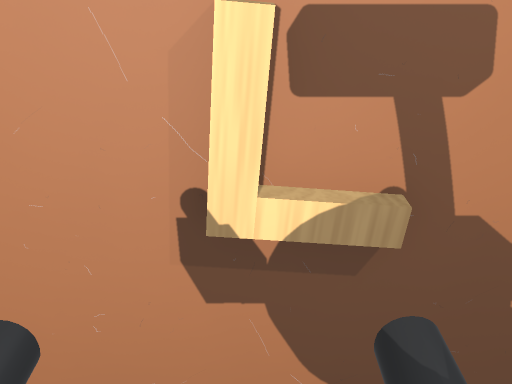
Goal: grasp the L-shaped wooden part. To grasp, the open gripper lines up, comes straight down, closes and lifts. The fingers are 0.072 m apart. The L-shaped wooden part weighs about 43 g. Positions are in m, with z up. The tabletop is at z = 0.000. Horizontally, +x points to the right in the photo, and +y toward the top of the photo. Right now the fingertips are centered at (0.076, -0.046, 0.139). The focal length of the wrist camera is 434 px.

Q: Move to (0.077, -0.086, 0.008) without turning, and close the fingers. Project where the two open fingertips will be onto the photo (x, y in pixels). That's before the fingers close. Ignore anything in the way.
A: (165, 209) and (302, 208)

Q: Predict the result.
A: A finger hits the L-shaped wooden part on the way in.

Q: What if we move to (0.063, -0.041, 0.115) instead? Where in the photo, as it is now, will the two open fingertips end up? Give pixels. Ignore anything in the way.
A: (20, 260) and (300, 258)

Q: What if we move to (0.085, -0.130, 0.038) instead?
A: (180, 313) and (321, 312)

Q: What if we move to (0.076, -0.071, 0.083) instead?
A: (123, 276) and (326, 275)

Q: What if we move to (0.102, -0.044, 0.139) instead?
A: (157, 336) and (493, 333)

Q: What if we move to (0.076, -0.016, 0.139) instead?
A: (2, 225) and (393, 222)
